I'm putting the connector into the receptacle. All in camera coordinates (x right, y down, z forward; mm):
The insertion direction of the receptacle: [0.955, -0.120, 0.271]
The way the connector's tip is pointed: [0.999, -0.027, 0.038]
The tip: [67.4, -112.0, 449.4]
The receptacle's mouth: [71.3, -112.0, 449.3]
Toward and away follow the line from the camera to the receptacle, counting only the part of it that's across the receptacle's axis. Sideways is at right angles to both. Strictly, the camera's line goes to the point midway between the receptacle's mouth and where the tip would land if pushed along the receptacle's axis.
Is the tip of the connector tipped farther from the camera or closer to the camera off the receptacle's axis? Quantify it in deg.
Closer, 14.5 degrees
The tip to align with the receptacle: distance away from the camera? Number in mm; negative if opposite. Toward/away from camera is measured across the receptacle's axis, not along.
-1
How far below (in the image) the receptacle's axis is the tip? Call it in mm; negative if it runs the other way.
0
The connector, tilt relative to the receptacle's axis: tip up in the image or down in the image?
Down
